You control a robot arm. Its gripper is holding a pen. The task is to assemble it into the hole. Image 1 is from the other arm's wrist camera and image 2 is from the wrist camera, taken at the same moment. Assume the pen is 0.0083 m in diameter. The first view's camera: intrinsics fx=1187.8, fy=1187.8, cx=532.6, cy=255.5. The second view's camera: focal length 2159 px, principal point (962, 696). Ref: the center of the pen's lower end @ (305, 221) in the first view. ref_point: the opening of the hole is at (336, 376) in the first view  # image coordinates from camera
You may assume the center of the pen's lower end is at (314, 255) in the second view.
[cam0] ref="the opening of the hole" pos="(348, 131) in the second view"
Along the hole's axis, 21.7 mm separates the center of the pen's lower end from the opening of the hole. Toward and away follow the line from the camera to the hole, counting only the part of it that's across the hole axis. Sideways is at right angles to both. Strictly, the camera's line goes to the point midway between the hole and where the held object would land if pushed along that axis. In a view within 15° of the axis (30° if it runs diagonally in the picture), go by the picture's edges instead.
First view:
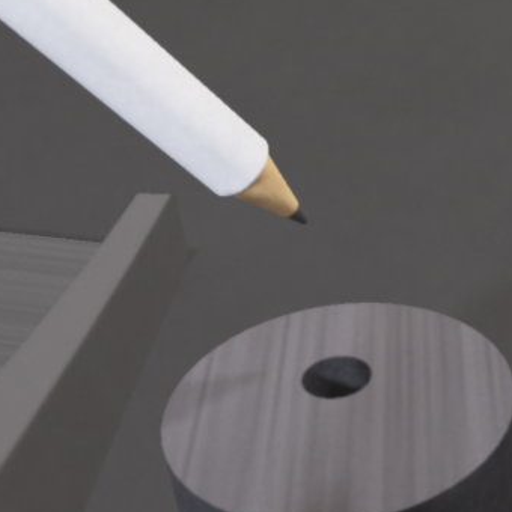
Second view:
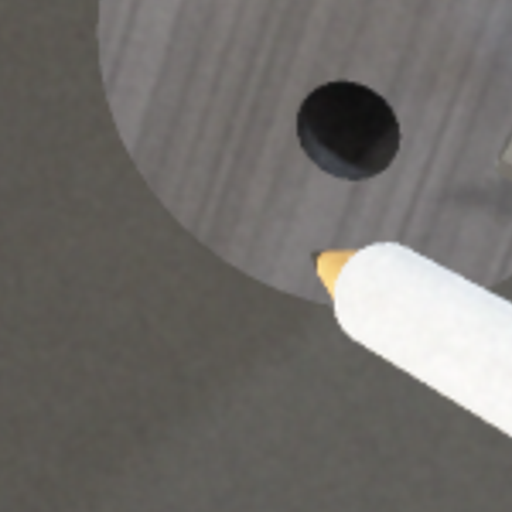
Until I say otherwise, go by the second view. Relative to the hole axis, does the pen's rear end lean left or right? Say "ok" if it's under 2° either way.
Right

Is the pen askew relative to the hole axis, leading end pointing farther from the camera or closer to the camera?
Farther

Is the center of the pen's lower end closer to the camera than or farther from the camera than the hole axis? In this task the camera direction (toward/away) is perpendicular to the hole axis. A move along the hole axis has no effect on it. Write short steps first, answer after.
The second view: leading end at (314, 255), hole at (348, 131)
The first view: leading end at (305, 221), hole at (336, 376)
Let g be the gap along the axis, d the offset away from the second view's camera, and s the offset to the right in the second view
s ≈ 1.7 mm
In the second view it looks 10.4 mm out along the axis: 0.35 g + 0.94 d - 0.01 s = 10.4
In the first view it looks 19.4 mm out along the axis: 0.8 g + 0.58 d + 0.12 s = 19.4
Solving: g = 21.9 mm, d = 2.9 mm
Final answer: Farther
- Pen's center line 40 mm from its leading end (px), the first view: (52, 6)
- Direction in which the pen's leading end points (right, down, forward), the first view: [0.49, 0.51, 0.70]
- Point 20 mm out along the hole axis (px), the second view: (312, 208)
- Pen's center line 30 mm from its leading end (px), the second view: (496, 360)
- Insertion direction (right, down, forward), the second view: [-0.09, -0.54, 0.84]
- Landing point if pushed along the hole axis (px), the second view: (353, 168)
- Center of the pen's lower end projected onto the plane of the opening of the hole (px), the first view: (326, 363)
